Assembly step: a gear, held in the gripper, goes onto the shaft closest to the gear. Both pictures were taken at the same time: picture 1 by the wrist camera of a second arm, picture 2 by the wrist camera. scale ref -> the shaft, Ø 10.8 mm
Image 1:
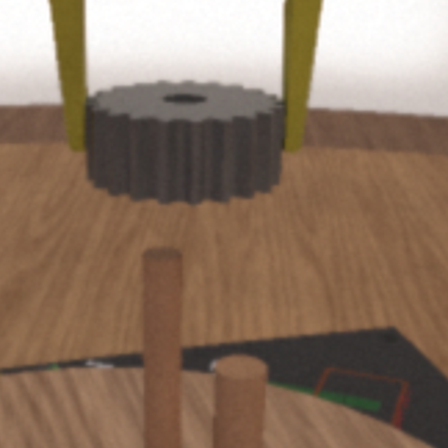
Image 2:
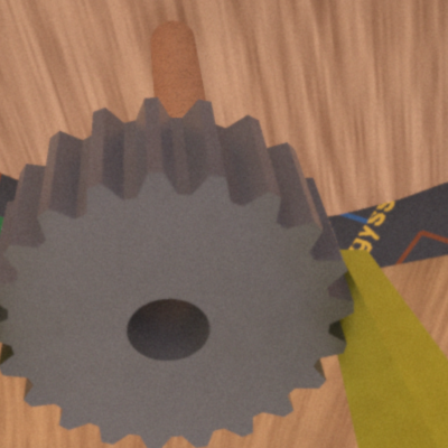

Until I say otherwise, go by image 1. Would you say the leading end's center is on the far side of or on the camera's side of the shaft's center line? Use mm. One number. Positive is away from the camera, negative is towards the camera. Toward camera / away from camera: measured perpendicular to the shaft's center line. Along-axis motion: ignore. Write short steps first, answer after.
Image 1: leading end at (184, 175), shaft at (161, 253)
Image 2: leading end at (162, 244), shaft at (189, 177)
Let g be the gap along the axis, d the offset away from image 1's camera, and s the offset to the right in image 1
s ≈ 5.8 mm
In image 1 it looks 20.5 mm out along the axis: 0.94 g + 0.35 d = 20.5
In image 2 it looks 9.8 mm out along the axis: 0.53 g + 0.84 d - 0.13 s = 9.8
Solving: g = 22.4 mm, d = -1.6 mm
=> -1.6
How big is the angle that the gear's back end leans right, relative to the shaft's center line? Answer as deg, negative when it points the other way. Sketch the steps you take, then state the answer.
Leading end at (184, 175)
20 mm back along its center line: (184, 100)
If it were straight, that would be at (184, 100)
The difference has a component of 0.3 px right
At about 4.0 px/mm, that's 0.3 / 4.0 = 0.1 mm
Its back end leans asin(0.1 / 20) = 0° that way
=> 0
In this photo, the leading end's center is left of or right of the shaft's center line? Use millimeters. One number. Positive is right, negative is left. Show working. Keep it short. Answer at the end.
Leading end at (184, 175), shaft at (161, 253)
Gap along the axis ≈ 22.4 mm
Pushed straight on, it lands at (183, 255)
Its miss has a component of 21.7 px right
Scale that way ≈ 3.75 px/mm
Offset = 21.7 / 3.75 = 5.8 mm
=> 5.8
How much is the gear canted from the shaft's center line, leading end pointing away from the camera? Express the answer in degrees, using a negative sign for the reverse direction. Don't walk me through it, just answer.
1
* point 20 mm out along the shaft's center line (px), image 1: (161, 182)
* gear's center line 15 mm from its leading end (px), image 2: (166, 305)
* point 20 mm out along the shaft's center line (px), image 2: (197, 242)
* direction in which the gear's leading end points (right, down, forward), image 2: [0.00, -0.61, 0.79]
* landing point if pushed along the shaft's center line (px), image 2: (157, 169)
